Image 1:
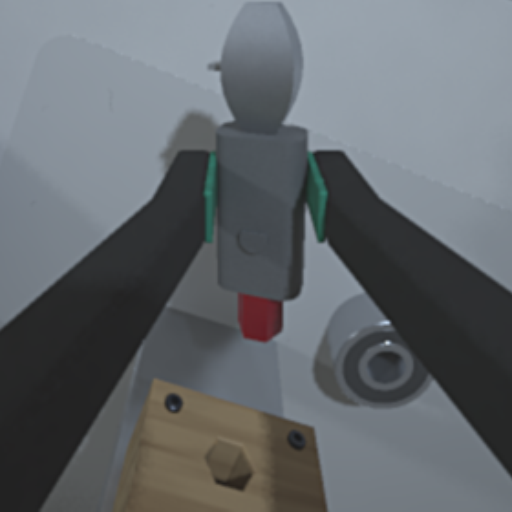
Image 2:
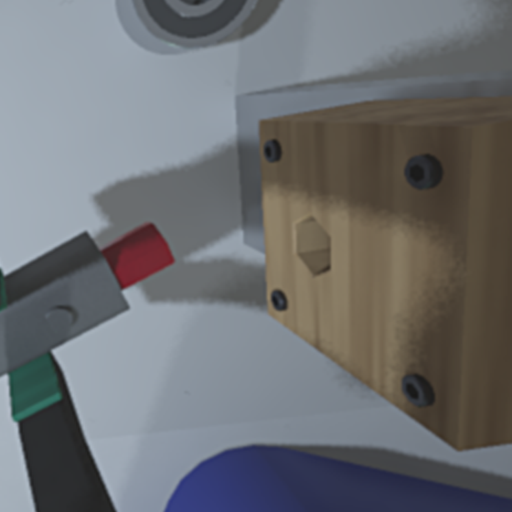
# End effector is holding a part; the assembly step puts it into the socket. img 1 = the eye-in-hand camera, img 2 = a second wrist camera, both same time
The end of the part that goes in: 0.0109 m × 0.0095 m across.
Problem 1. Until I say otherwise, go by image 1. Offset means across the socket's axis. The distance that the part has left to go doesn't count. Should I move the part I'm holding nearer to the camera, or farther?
I should move it nearer.
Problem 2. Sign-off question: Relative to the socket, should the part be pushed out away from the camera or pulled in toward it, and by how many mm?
In toward the camera, 16 mm
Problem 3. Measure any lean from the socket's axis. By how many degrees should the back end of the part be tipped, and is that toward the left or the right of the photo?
19°, toward the right.
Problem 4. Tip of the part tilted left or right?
Right
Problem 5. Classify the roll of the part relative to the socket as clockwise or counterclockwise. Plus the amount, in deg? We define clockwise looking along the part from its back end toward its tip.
Clockwise, 17°
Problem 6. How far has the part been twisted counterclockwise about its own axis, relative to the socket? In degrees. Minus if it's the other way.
-17
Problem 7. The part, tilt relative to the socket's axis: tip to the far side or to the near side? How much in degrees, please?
Far side, 7°
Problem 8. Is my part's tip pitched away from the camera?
Yes.
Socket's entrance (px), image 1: (230, 463)
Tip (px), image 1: (260, 327)
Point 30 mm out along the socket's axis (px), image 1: (282, 347)
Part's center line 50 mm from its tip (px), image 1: (262, 124)
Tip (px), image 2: (161, 241)
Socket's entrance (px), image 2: (310, 246)
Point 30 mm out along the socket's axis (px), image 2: (137, 274)
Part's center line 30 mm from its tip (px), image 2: (35, 309)
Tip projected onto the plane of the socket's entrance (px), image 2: (258, 224)
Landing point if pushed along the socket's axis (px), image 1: (230, 394)
